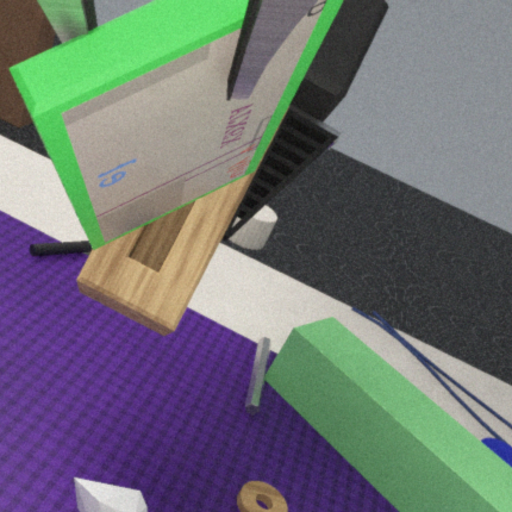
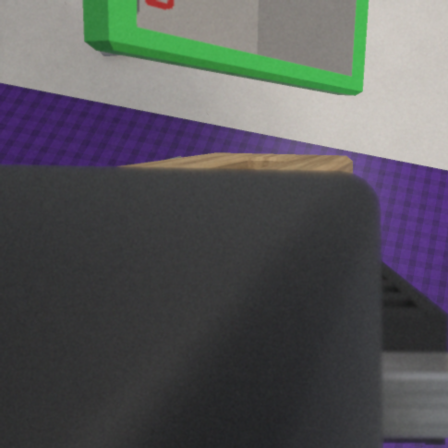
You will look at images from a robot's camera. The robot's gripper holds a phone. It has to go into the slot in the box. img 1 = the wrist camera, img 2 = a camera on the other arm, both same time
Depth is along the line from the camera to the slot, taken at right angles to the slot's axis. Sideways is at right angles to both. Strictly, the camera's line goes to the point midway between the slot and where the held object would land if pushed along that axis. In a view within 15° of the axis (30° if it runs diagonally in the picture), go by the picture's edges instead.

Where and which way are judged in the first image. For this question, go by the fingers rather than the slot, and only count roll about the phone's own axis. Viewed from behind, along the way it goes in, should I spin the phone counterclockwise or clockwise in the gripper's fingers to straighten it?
clockwise

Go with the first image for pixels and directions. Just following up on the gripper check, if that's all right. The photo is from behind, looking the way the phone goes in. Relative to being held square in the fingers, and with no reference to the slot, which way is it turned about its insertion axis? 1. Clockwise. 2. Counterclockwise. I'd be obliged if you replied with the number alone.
2

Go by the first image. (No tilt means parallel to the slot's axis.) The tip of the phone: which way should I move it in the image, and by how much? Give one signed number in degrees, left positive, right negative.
4°

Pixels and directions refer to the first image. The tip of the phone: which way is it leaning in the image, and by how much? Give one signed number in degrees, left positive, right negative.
-4°

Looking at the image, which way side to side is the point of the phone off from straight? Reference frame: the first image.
Right

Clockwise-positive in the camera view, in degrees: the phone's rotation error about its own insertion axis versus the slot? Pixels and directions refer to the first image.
36°

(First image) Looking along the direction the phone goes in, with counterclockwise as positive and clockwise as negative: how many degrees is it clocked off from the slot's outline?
-36°

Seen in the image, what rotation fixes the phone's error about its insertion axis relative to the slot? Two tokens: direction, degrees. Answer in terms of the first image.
anticlockwise 36

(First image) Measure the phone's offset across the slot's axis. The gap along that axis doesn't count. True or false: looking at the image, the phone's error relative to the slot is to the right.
False

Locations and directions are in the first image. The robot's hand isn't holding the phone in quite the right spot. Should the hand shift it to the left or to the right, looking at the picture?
It should shift it to the right.

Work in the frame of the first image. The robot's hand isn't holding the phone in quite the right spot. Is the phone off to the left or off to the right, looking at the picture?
It's off to the left.

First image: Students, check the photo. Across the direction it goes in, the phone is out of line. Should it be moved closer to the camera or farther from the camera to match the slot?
Farther

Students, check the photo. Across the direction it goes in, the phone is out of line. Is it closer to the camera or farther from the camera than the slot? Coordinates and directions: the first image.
Closer
